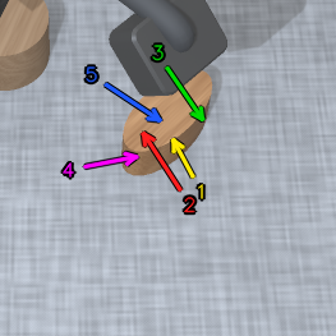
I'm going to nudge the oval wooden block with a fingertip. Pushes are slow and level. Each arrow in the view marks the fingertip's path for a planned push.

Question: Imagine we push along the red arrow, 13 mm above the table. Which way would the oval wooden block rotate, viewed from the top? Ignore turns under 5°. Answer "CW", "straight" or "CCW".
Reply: CW
